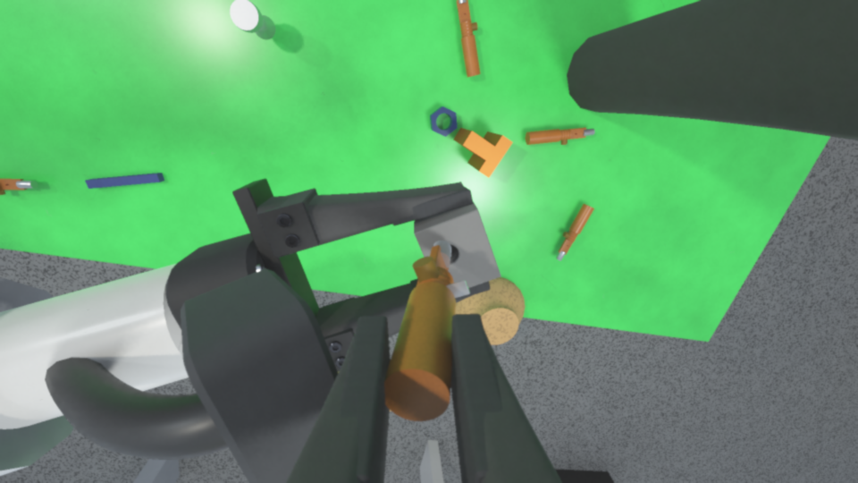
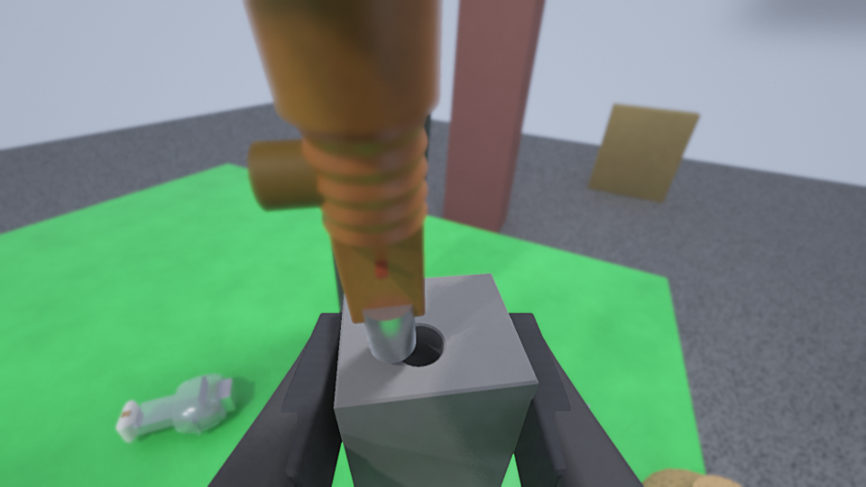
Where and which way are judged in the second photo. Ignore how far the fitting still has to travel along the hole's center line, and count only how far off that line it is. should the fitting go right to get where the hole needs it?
yes
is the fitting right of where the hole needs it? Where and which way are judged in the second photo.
no
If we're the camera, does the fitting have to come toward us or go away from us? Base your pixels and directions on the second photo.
away from us
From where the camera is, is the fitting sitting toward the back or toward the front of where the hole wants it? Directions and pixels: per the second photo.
front
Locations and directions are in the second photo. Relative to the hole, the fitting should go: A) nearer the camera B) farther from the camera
B
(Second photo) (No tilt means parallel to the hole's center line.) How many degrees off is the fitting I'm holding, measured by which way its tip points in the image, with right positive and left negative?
2°
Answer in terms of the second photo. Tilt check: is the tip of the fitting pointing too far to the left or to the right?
right
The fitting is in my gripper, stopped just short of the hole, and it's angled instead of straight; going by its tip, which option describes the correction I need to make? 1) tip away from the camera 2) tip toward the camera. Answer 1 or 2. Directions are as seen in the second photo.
2
